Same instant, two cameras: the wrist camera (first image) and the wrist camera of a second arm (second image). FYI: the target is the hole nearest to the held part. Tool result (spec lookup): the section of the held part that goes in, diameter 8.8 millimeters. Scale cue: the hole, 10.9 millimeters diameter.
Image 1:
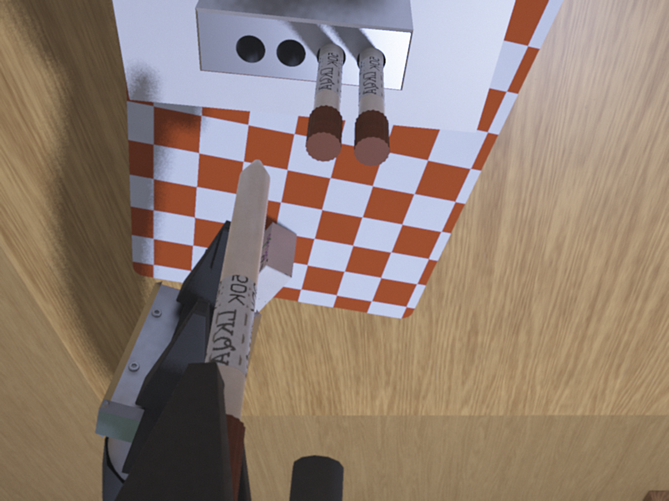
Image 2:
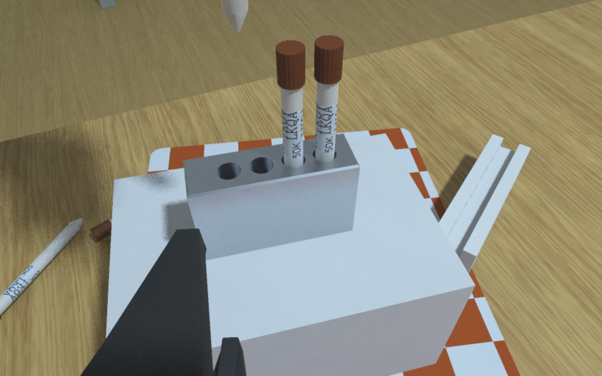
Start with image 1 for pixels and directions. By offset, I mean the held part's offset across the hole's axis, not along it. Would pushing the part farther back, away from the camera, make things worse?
Yes
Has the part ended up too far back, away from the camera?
Yes
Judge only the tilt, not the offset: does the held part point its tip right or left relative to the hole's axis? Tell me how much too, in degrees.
2° left
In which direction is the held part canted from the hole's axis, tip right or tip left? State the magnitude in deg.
2° left
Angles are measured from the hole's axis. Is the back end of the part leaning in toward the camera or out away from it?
toward
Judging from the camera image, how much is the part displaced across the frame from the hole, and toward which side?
4 mm toward the left
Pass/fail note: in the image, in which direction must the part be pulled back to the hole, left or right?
Right
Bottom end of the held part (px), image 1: (257, 162)
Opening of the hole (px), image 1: (291, 53)
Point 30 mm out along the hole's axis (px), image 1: (283, 96)
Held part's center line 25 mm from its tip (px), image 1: (248, 218)
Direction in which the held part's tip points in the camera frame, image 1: [0.00, -0.69, 0.72]
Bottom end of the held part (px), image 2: (237, 31)
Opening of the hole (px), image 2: (261, 165)
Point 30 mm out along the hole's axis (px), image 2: (256, 111)
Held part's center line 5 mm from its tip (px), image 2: (235, 16)
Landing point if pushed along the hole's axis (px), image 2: (253, 168)
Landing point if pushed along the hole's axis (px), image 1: (280, 54)
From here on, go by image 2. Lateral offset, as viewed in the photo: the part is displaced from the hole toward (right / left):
Left
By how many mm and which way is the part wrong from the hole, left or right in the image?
4 mm left
